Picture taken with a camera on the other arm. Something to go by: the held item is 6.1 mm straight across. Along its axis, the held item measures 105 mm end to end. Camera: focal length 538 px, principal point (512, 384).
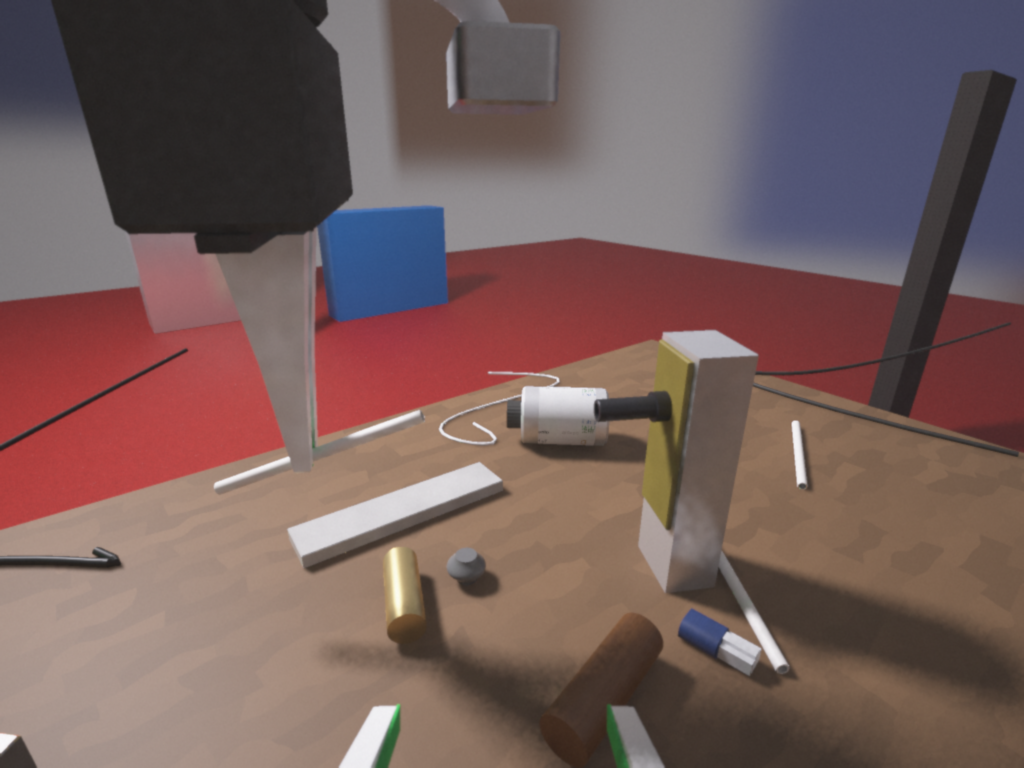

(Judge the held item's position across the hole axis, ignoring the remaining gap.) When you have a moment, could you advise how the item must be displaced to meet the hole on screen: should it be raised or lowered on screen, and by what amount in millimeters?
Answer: Lowered, 3.0 mm
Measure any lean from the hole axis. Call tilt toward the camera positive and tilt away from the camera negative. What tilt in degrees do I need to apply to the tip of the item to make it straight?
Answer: -14°
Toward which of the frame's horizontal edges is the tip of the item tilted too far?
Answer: Toward the top edge
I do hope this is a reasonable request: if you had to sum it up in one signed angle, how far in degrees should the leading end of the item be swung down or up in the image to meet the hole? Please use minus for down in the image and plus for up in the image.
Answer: -15°
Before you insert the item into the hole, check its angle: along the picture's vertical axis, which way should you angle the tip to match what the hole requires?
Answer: Down
